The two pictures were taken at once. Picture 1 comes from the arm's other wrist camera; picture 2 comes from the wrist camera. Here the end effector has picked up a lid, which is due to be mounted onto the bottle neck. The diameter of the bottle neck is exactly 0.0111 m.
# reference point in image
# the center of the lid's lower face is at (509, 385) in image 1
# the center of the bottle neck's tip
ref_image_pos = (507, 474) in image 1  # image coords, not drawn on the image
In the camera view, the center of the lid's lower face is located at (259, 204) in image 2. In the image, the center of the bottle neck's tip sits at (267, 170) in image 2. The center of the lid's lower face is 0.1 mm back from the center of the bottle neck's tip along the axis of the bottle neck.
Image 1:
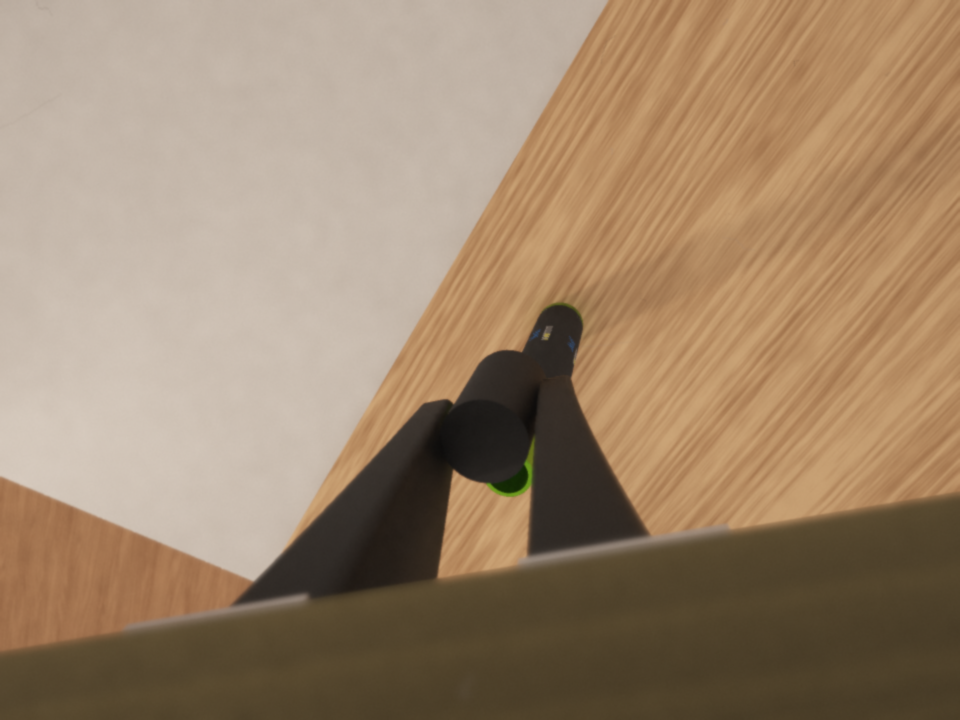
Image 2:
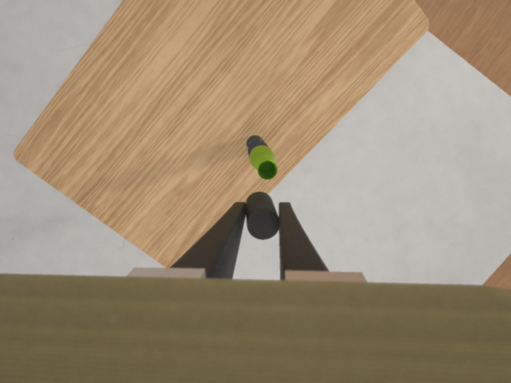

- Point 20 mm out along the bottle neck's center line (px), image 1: (490, 522)
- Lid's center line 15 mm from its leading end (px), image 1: (497, 413)
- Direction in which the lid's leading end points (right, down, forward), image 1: [0.19, -0.31, 0.93]
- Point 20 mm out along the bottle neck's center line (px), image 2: (271, 178)
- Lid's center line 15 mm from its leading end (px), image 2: (261, 214)
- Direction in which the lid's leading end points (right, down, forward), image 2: [-0.06, -0.29, 0.96]
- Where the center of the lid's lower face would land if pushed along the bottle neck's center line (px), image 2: (259, 204)
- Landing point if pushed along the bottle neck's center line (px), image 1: (509, 385)
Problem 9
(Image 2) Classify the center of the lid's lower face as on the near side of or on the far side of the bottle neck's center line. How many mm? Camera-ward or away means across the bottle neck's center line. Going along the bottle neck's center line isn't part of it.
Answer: 17.6 mm to the far side
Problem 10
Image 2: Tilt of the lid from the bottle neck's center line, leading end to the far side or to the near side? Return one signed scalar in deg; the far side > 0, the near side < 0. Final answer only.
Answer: 0.0
